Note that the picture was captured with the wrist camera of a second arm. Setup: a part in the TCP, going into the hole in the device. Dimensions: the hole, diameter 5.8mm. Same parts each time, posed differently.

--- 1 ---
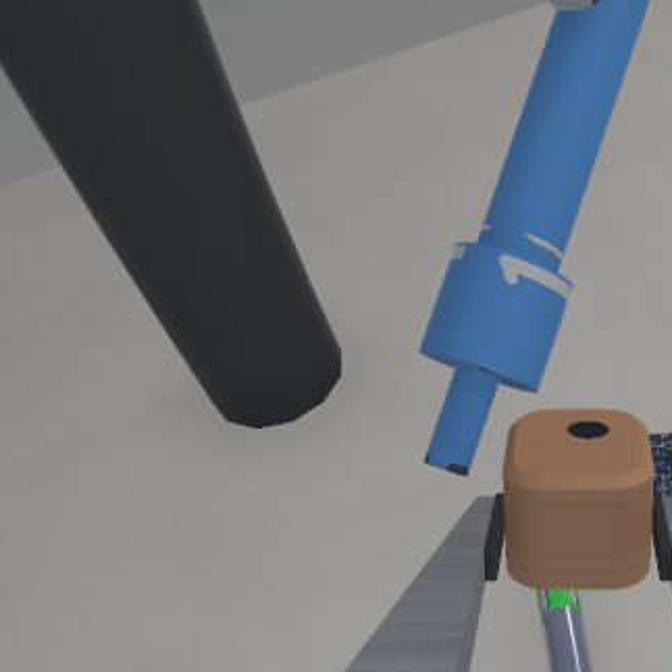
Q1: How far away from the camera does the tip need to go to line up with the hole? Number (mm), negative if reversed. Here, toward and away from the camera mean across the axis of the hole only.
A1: 20.9

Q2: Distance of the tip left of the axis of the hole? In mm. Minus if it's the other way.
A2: 17.7

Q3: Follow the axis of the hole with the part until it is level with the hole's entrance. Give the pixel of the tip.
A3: [447, 509]

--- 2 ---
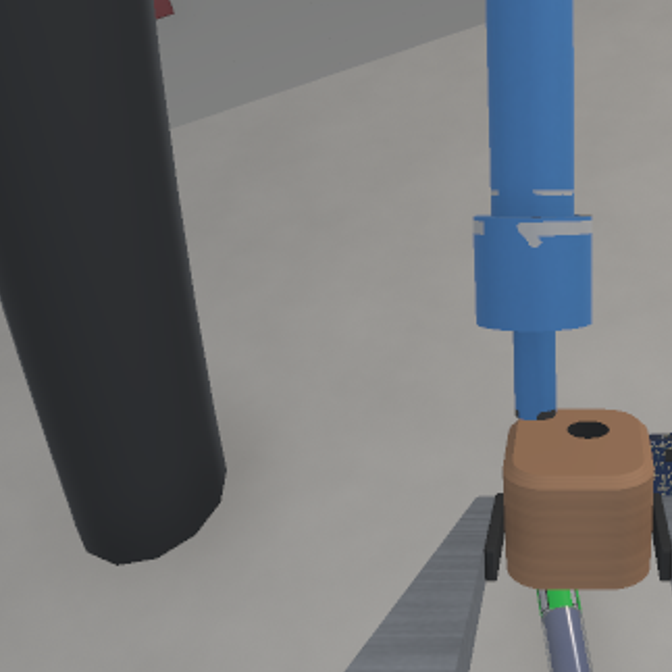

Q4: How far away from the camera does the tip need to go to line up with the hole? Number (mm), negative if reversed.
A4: 8.4

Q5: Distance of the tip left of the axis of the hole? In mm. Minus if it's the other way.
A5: 6.8

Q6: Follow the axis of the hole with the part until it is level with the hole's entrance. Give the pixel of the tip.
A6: [536, 457]

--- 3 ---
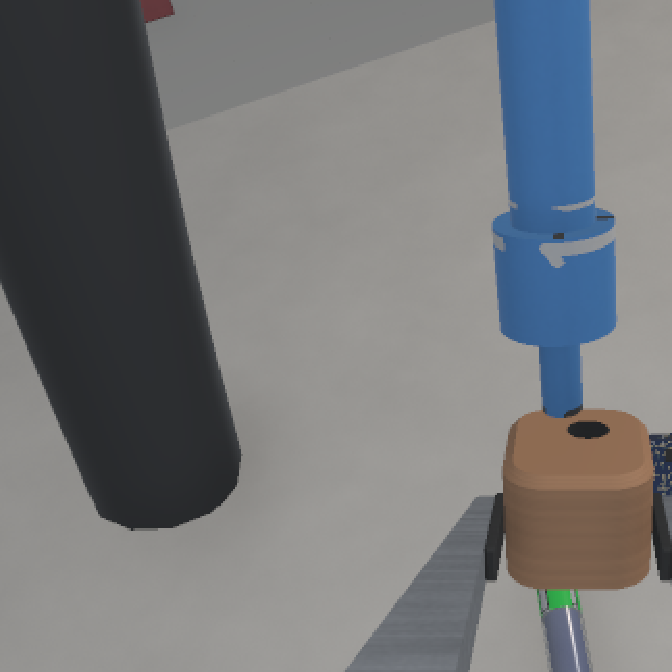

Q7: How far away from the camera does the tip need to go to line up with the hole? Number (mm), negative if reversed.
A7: 6.2

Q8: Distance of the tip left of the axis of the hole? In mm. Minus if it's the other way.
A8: 3.4

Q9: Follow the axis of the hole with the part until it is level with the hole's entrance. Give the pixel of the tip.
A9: [562, 449]

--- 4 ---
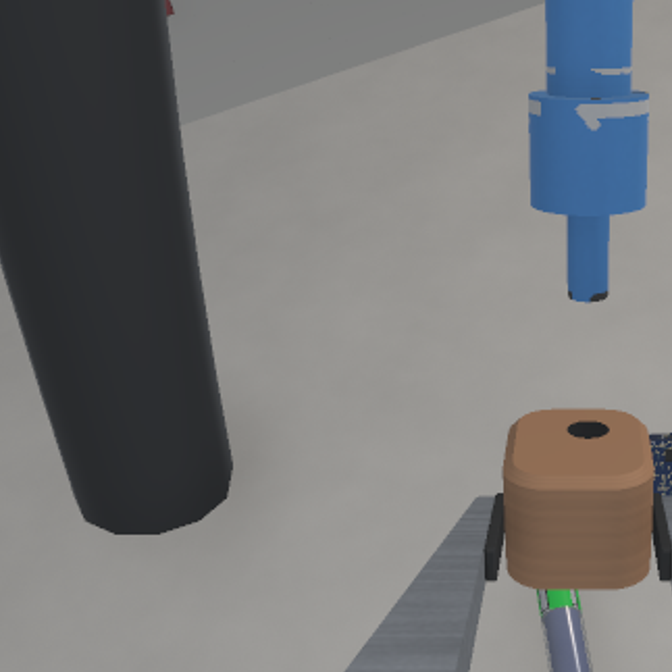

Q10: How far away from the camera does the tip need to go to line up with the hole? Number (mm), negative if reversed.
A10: 0.0

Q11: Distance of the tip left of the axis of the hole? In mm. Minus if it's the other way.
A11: 0.1

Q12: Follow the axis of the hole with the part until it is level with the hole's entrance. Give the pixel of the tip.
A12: [587, 429]

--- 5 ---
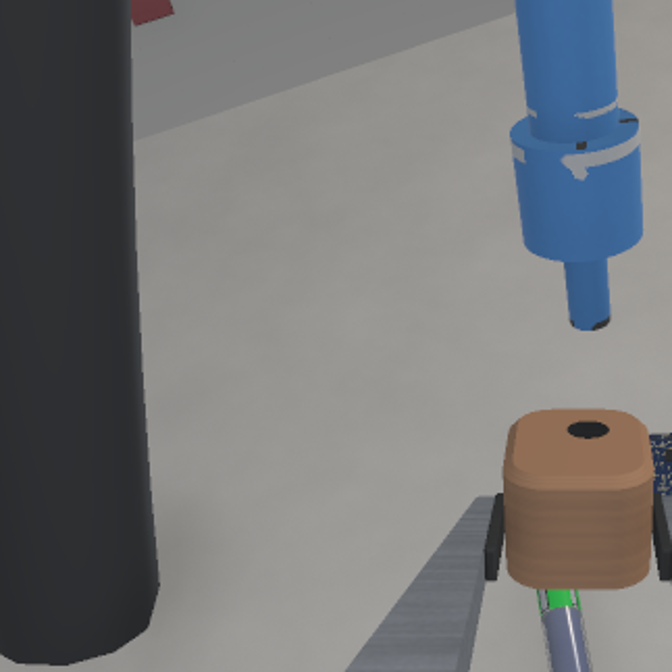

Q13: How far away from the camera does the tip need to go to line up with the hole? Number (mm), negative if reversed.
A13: 3.9

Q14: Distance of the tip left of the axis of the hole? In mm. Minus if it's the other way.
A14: -0.2

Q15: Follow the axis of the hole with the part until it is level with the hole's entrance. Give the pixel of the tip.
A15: [589, 441]

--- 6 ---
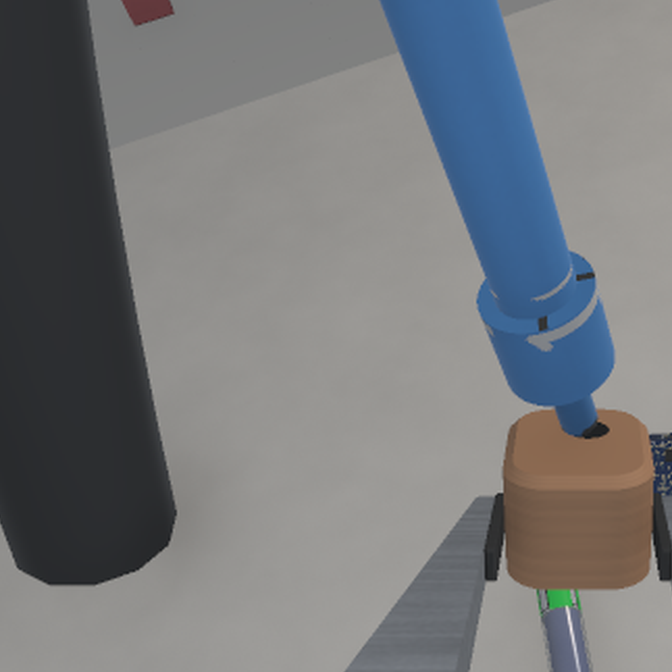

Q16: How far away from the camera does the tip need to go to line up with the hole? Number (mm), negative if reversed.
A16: 0.3

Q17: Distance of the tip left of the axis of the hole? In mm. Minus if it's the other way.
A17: 1.2

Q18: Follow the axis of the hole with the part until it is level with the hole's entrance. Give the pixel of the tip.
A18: [579, 430]

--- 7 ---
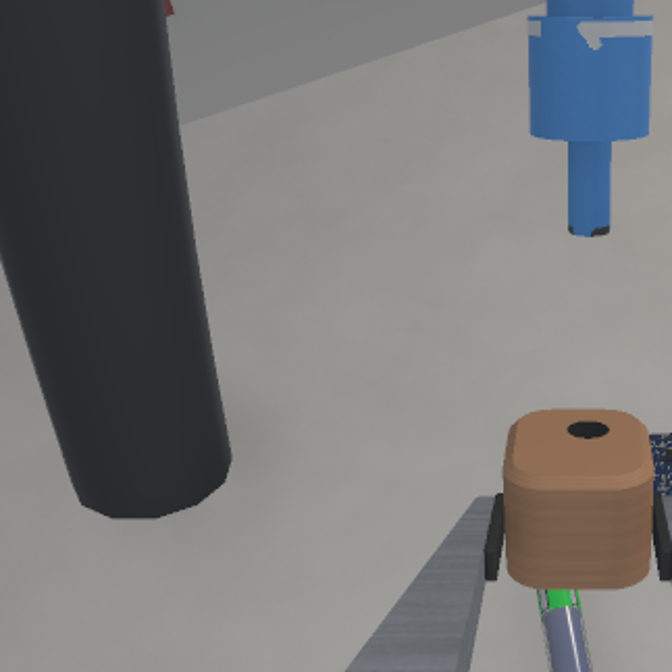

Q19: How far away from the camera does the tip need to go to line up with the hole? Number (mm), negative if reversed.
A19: 0.0

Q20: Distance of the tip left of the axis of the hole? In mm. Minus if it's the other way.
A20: 0.0

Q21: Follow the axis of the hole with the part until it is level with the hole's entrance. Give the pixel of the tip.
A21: [588, 429]

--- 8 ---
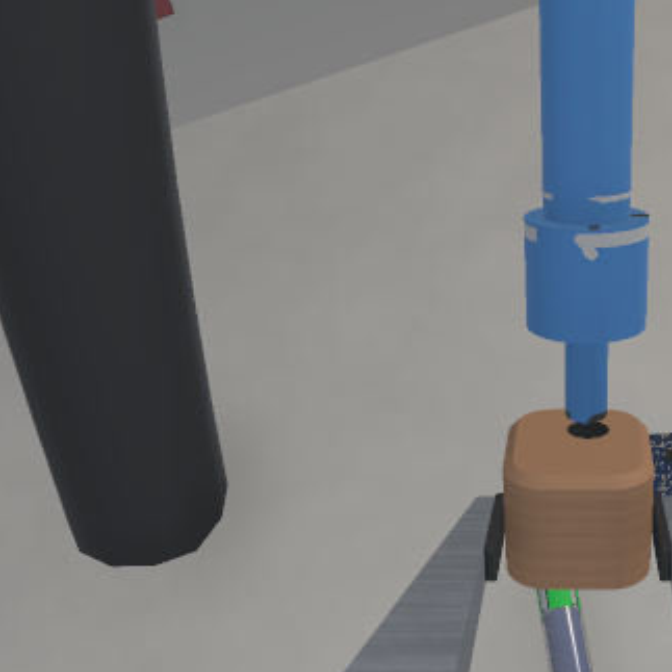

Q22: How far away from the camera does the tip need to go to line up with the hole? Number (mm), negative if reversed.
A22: 10.3

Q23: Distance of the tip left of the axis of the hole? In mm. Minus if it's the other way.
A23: 0.3

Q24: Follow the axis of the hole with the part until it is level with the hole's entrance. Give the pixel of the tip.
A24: [586, 463]
